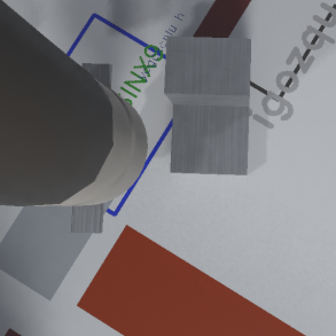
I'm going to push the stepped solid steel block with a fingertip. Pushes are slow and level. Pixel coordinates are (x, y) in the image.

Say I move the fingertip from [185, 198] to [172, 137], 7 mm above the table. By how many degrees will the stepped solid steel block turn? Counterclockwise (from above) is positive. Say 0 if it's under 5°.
-18
